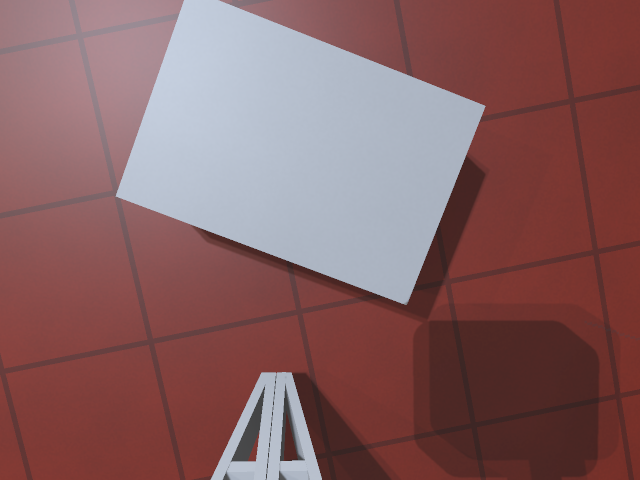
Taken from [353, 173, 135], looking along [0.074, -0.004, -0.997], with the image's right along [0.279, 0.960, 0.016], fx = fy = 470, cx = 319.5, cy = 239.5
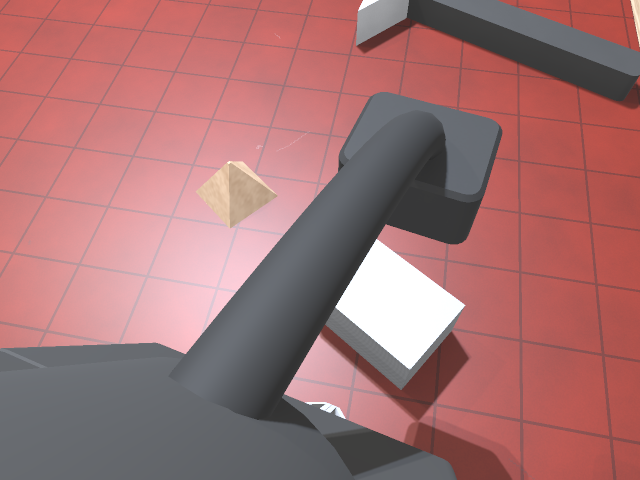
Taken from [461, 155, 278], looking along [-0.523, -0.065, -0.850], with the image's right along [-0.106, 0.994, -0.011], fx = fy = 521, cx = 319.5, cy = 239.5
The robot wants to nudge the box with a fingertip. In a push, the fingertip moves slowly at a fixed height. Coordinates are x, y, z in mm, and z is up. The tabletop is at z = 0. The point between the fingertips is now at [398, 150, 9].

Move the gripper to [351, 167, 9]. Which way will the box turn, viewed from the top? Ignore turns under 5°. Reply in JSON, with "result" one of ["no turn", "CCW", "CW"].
{"result": "no turn"}
